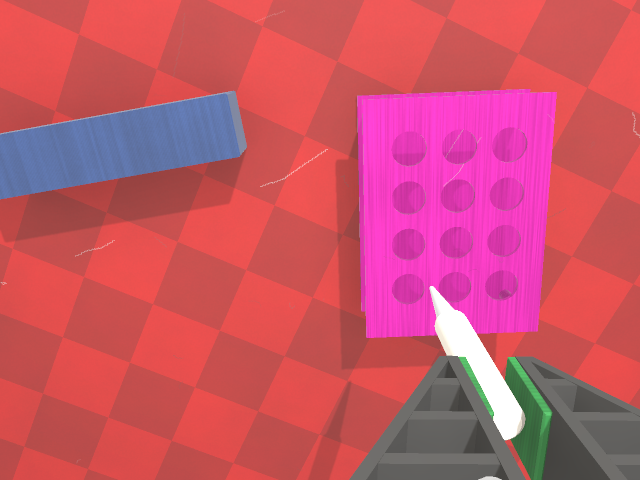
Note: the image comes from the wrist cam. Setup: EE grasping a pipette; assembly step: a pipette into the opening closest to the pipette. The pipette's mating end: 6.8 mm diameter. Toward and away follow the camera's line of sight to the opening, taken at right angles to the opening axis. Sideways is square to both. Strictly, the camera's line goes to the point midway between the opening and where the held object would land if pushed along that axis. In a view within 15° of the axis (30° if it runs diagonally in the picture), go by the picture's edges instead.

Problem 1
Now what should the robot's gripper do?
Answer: It's lined up and straight, so slide it straight in.
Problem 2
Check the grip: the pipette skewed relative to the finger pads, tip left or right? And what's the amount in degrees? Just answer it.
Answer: 0.2° left
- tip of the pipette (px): (431,287)
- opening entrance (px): (408,244)
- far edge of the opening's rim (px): (415,258)
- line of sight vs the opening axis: 19.7°
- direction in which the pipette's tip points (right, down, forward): [-0.01, -0.29, 0.96]
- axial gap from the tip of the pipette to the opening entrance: 42.1 mm
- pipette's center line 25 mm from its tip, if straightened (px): (448,320)
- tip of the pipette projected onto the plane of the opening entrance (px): (410,248)
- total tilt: 0.2°
